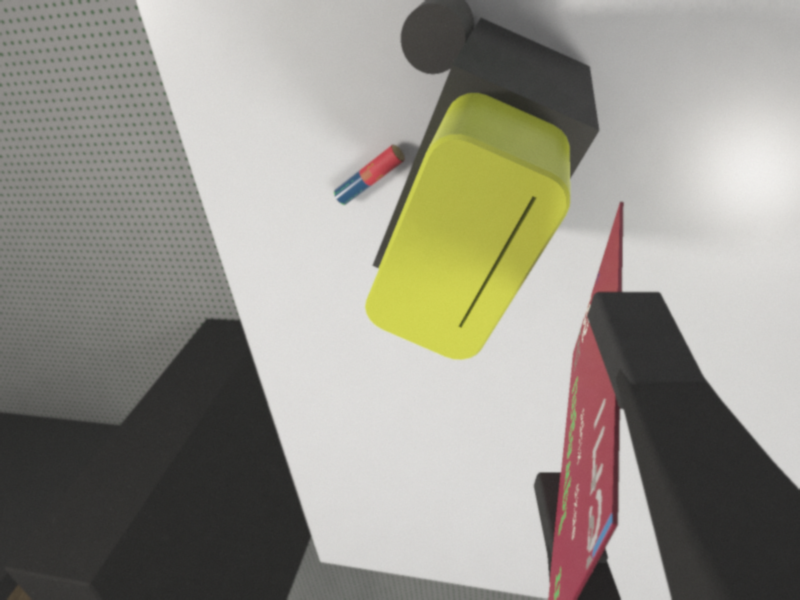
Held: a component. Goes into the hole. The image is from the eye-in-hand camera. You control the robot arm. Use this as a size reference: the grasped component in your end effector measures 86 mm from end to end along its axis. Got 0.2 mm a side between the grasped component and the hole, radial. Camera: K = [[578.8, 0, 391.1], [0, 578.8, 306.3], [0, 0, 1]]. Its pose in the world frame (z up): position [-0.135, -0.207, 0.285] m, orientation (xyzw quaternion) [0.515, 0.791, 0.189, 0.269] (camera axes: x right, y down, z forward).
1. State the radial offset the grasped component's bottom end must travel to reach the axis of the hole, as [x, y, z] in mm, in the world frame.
[18.5, -23.5, 0.0]
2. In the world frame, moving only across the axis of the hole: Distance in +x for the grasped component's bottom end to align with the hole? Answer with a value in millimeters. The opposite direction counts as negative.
18.5
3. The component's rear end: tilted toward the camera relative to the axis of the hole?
No
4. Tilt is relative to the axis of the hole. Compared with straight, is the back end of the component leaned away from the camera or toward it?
Away from the camera
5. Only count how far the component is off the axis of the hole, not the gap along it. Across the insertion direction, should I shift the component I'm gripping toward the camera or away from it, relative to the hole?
I should shift it away from the camera.
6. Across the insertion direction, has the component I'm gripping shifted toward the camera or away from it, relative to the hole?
It has shifted toward the camera.
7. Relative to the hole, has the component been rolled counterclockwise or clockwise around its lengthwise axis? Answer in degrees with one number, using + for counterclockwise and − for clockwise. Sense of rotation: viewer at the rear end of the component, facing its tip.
17.8
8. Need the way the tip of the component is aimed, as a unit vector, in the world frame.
[-0.12, 0.02, -0.99]
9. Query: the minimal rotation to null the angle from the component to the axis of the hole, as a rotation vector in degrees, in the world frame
[-1, -7, 0]
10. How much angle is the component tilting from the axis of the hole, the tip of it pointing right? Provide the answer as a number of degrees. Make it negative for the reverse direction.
4.2
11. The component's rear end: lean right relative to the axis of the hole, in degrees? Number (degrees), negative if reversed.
-4.2
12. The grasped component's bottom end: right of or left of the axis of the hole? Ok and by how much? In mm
Right, 29.2 mm
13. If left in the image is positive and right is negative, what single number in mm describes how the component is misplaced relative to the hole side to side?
-29.2 mm
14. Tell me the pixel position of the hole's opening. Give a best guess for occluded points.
(493, 268)
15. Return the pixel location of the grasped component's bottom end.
(595, 285)
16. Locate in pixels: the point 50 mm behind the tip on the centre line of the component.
(585, 431)
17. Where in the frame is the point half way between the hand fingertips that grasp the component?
(585, 405)
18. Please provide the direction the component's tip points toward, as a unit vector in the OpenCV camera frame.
[0.29, -0.65, 0.70]
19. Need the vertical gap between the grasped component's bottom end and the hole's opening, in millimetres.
17.9 mm
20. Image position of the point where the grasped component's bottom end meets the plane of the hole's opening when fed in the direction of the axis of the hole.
(592, 252)
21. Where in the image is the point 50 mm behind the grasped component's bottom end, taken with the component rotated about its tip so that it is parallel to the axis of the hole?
(606, 418)
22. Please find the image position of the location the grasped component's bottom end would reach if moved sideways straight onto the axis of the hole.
(488, 300)
